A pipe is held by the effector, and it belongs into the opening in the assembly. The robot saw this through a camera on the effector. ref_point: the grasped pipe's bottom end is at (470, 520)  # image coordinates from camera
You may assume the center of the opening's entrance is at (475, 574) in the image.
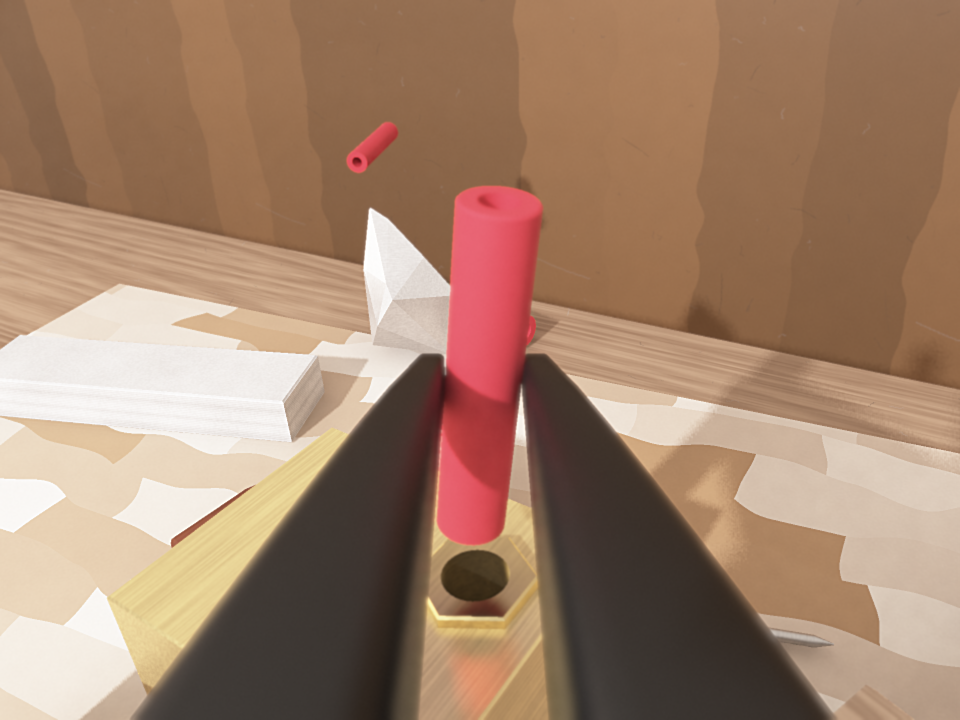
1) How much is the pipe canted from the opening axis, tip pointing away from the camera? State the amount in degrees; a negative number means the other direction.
1

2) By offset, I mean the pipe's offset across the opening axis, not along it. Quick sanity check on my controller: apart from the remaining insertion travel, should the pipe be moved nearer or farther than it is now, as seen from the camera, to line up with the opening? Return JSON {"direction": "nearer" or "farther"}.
{"direction": "nearer"}

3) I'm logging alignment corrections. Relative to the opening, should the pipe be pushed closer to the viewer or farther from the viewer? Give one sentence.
It should be pushed closer to the viewer.

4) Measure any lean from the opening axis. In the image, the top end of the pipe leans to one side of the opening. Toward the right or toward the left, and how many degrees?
Toward the right, 7°

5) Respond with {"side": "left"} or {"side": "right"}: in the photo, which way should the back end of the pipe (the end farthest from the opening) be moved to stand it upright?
{"side": "left"}

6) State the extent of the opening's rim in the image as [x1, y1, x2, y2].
[440, 549, 509, 601]

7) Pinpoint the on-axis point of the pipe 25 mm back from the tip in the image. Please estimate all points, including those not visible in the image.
(482, 395)

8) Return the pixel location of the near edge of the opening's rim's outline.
(477, 601)

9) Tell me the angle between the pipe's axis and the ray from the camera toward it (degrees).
47

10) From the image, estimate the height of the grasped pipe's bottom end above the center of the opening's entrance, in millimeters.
11.8

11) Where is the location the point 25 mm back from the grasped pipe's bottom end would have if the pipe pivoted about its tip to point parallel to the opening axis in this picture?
(460, 394)

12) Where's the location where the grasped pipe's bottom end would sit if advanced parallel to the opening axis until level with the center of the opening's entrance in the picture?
(474, 571)
